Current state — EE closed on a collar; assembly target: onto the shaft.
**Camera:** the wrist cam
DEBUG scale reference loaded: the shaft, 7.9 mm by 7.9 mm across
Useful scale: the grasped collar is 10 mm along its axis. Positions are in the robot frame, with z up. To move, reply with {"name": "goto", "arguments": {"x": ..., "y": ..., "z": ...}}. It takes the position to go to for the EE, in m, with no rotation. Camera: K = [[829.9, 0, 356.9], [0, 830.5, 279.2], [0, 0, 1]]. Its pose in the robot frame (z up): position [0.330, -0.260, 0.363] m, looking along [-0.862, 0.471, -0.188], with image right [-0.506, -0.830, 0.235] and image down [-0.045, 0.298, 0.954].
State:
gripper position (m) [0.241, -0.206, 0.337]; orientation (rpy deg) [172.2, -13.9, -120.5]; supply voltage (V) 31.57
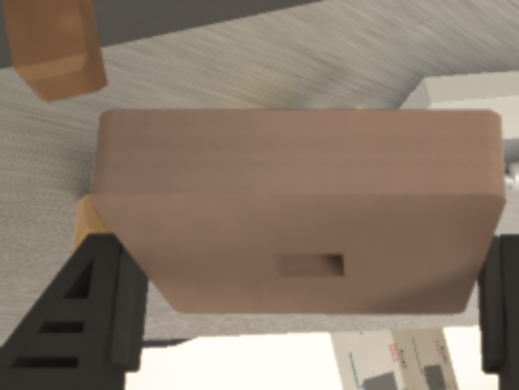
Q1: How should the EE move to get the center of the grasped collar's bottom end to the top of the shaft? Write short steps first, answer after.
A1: Now at [0.241, -0.206, 0.337]
Move by [0.027, 0.012, -0.013]
x: 0.241 + 0.027 = 0.268
y: -0.206 + 0.012 = -0.194
z: 0.337 - 0.013 = 0.324
Answer: {"name": "goto", "arguments": {"x": 0.268, "y": -0.194, "z": 0.324}}

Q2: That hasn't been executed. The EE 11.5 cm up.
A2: {"name": "goto", "arguments": {"x": 0.241, "y": -0.206, "z": 0.452}}
